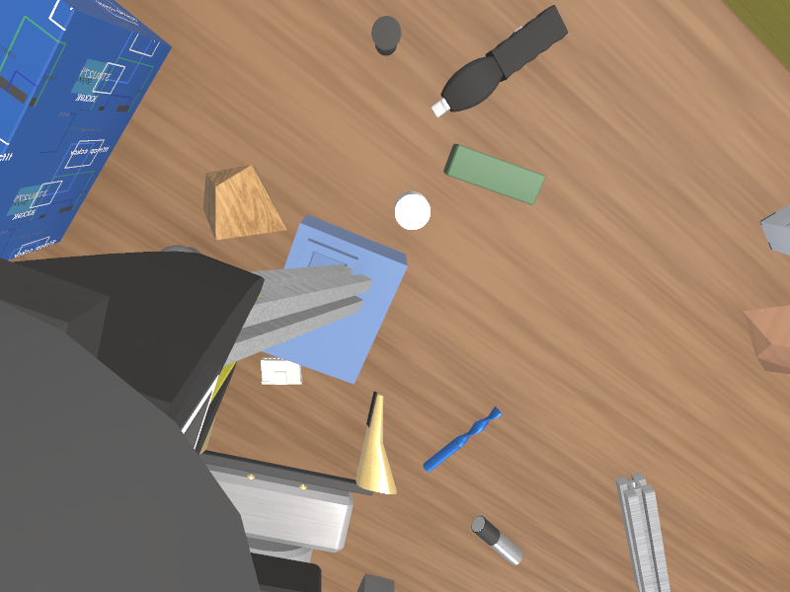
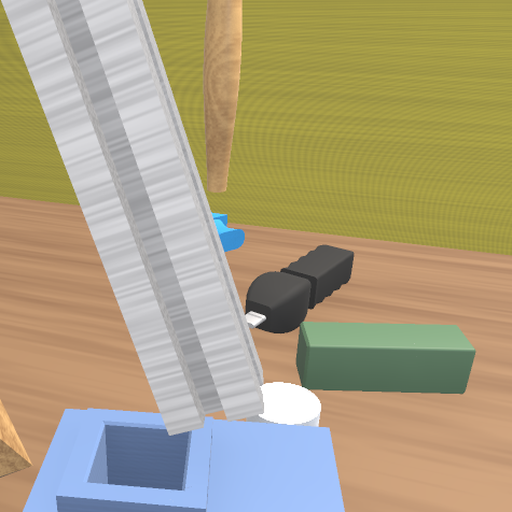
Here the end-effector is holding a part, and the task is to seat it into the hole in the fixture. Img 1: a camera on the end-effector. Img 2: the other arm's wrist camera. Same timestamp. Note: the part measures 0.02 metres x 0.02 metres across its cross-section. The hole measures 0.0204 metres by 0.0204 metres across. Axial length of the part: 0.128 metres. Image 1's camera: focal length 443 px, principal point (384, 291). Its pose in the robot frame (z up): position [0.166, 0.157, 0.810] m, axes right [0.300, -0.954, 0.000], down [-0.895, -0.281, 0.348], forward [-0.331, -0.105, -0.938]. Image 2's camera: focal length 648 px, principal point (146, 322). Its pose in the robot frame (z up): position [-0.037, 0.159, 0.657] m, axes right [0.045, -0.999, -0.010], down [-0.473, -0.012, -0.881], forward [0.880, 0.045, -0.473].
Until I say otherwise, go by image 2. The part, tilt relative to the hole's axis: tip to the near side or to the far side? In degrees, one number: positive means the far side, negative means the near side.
-9

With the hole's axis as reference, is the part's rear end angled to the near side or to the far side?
far side

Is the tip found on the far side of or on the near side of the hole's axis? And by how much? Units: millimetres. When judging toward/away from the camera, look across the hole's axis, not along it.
1.4 mm to the far side

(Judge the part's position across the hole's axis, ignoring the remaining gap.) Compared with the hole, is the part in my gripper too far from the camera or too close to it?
It's too far from the camera.

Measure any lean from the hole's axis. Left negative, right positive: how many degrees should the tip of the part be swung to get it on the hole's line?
-20°

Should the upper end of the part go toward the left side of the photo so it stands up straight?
No

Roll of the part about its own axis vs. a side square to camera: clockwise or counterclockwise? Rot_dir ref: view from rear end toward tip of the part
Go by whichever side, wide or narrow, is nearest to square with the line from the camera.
clockwise
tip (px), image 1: (350, 288)
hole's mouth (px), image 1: (323, 274)
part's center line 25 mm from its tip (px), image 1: (333, 292)
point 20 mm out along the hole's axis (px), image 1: (319, 285)
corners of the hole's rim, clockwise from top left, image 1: (313, 252), (346, 265), (334, 295), (301, 282)
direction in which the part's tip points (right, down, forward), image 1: [0.27, -0.09, 0.96]
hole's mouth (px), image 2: (140, 453)
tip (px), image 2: (218, 401)
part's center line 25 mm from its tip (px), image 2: (181, 296)
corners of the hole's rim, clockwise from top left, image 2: (104, 422), (189, 428), (181, 488), (86, 480)
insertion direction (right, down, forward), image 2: [0.01, 0.88, 0.47]
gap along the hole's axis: 13.5 mm
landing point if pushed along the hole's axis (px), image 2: (215, 451)
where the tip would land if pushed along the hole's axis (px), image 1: (352, 280)
